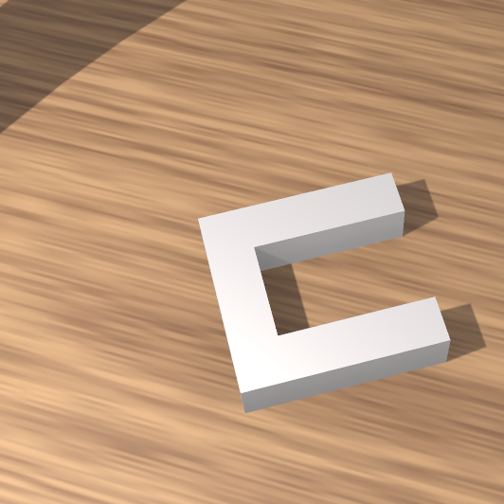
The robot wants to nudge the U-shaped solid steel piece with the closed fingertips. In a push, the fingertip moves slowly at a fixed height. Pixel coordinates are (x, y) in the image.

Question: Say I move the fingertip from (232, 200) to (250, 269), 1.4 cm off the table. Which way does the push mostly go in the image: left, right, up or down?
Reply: down

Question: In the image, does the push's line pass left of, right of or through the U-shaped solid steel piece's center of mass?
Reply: Left of it

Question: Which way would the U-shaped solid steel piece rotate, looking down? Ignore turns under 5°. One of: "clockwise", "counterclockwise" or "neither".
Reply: counterclockwise
